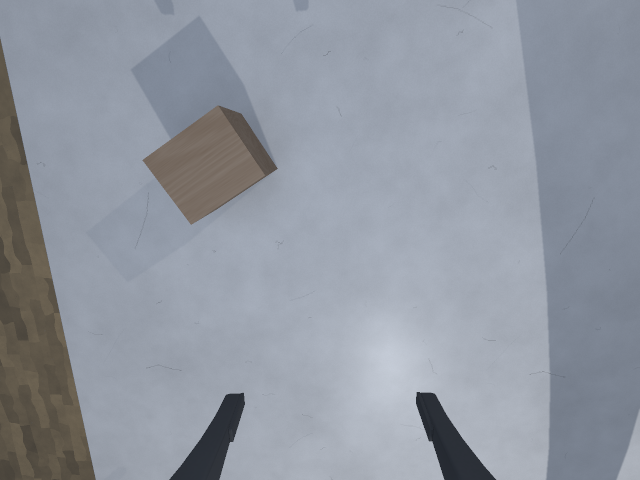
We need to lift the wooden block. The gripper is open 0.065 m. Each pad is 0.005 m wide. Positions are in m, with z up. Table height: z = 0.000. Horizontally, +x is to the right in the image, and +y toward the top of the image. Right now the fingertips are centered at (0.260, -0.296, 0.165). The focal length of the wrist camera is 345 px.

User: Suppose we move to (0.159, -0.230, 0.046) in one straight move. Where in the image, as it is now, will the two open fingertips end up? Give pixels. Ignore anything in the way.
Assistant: (128, 185) and (225, 183)

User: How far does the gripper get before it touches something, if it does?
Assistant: About 0.153 m
